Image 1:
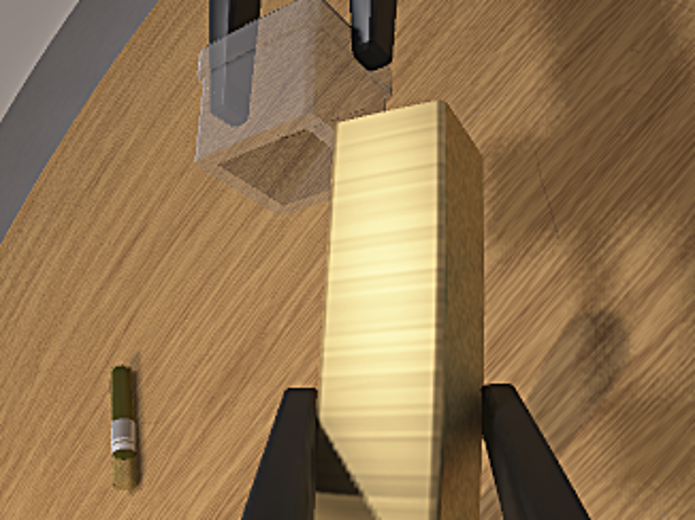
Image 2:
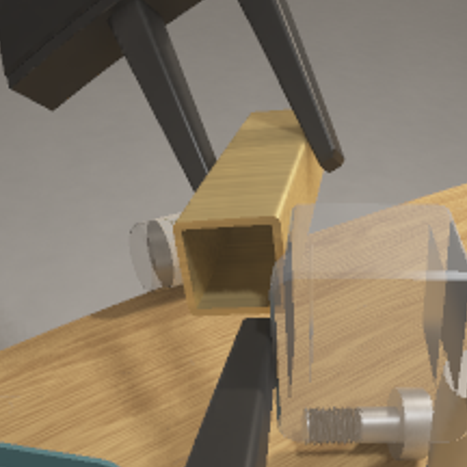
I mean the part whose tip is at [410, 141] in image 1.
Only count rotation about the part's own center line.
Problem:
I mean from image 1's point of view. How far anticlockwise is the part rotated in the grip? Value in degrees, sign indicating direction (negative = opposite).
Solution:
27
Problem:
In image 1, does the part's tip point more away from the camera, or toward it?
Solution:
Away
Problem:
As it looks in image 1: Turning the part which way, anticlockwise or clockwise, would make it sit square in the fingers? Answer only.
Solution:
Clockwise
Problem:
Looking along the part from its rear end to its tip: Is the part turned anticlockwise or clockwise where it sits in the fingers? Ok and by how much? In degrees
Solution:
27° anticlockwise
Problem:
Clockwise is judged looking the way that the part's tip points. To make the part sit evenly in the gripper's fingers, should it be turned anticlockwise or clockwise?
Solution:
Clockwise
